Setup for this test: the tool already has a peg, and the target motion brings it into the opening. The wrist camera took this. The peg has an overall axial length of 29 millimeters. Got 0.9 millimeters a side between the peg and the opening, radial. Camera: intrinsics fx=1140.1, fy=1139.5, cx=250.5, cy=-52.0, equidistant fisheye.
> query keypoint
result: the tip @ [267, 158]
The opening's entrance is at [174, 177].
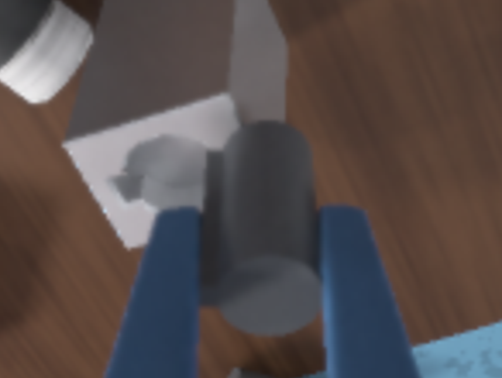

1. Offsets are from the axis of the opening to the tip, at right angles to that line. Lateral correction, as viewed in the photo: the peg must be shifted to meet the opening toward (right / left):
Left

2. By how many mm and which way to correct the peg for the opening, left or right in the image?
12.7 mm left

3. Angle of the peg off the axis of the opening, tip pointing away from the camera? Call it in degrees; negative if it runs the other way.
4

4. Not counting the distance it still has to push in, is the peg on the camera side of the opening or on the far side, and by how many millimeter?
On the camera side, 7.6 mm.

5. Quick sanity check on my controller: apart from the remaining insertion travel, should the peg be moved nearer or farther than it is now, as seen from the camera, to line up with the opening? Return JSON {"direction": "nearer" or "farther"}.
{"direction": "farther"}

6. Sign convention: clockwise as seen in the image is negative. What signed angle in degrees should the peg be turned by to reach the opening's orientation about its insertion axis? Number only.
21

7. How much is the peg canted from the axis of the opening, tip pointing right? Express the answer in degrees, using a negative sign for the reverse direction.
-2

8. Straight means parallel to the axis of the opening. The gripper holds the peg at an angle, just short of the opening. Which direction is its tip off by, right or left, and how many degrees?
Left, 2 degrees

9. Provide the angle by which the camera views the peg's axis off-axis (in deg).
34

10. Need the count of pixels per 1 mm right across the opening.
7.0

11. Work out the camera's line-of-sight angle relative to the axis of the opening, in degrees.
39

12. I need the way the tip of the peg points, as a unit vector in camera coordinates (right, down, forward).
[0.00, -0.40, 0.91]

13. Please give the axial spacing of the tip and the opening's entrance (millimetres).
3.3

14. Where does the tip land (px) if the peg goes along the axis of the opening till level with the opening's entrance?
[267, 143]

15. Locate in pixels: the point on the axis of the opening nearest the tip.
[172, 191]

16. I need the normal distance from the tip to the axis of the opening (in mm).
14.8
